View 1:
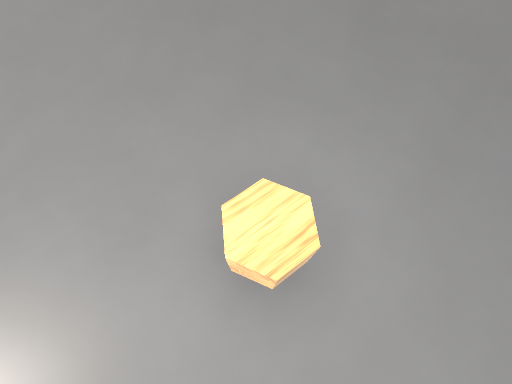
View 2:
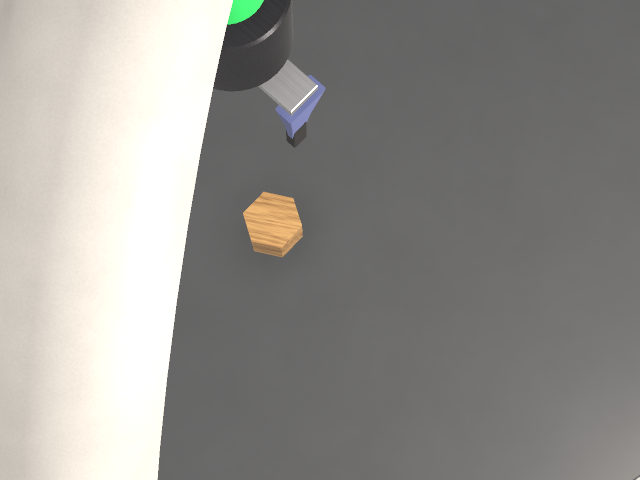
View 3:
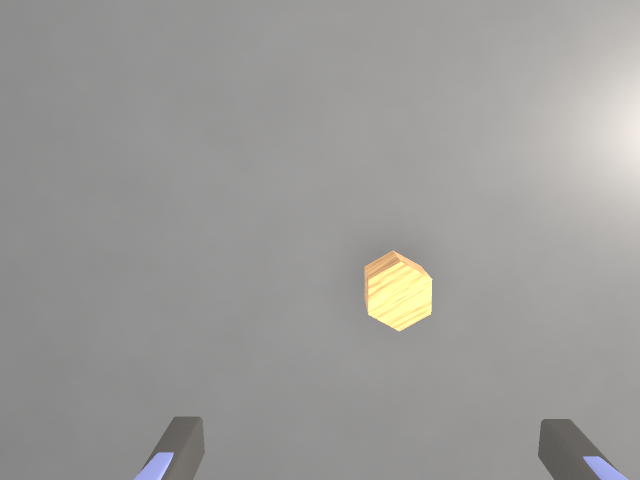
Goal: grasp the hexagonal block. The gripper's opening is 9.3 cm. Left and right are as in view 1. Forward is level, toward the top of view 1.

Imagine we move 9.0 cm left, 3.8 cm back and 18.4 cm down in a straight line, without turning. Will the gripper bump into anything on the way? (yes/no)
no
